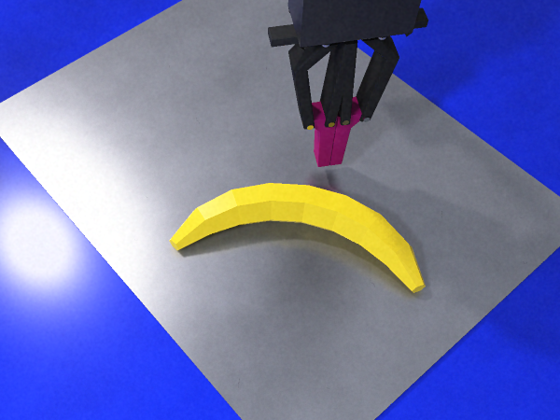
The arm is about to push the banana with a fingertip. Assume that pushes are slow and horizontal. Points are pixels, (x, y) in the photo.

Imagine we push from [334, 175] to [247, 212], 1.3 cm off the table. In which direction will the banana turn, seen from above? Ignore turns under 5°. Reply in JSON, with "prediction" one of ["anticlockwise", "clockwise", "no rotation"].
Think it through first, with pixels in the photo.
In the photo, it goes mostly left.
The center of mass is at [302, 218].
The push's line passes above the center of mass.
Pushing left, above the center of mass, turns it counterclockwise.
Answer: {"prediction": "anticlockwise"}
